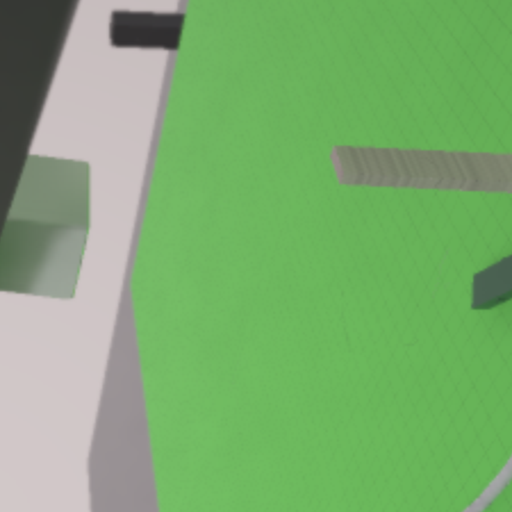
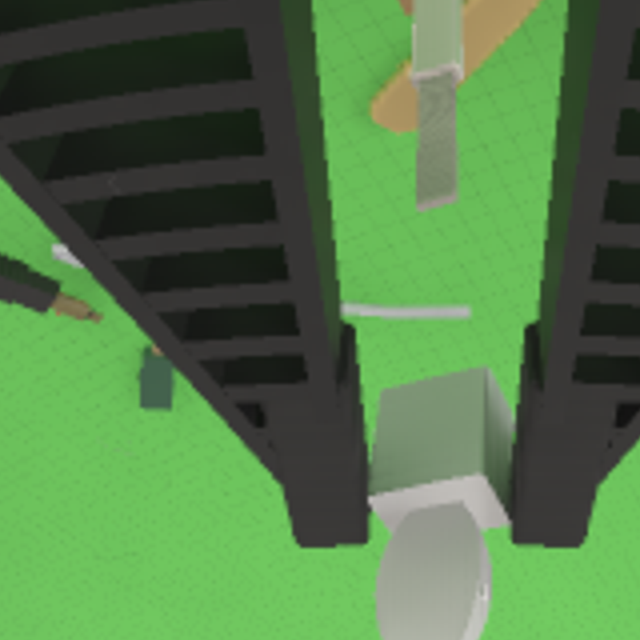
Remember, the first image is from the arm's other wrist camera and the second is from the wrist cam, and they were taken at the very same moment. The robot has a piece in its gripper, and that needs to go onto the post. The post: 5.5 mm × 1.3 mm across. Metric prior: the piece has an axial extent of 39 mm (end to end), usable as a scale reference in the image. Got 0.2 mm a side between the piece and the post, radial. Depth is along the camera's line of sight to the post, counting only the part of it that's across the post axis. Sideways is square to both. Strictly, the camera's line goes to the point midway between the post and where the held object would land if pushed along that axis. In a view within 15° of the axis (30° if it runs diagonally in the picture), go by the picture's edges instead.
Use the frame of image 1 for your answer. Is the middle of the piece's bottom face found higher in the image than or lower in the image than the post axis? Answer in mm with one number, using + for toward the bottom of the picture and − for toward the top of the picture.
8.4
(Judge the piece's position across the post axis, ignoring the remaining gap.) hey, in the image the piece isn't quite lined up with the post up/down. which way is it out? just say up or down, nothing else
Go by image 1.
down
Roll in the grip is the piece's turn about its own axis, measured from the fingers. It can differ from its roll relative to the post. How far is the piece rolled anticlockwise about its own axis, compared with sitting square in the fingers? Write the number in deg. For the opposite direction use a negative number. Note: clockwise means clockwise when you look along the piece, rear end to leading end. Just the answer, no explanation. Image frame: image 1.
22
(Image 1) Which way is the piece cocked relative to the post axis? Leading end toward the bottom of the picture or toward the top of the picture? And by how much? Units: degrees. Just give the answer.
Down, 4°
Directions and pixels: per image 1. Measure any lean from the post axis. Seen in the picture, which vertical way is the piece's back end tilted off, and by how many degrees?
Up, 4°
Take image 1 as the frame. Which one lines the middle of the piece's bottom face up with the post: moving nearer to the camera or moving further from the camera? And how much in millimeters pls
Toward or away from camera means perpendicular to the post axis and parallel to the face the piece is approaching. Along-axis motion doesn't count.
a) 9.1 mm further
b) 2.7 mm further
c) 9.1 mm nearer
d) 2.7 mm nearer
c
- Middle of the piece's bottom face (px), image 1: (81, 230)
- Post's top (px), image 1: (336, 164)
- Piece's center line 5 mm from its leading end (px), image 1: (40, 225)
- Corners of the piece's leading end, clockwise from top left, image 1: (89, 159), (89, 228), (72, 302), (74, 232)
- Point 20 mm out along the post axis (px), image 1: (152, 155)
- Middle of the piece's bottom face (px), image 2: (447, 402)
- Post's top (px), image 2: (436, 203)
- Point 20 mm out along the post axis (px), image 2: (436, 300)
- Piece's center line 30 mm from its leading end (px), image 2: (432, 599)
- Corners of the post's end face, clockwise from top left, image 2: (415, 205), (454, 194), (458, 201), (419, 212)
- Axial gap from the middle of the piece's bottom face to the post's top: 26.0 mm
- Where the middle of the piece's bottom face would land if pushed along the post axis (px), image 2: (446, 269)
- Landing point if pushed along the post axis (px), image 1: (295, 241)
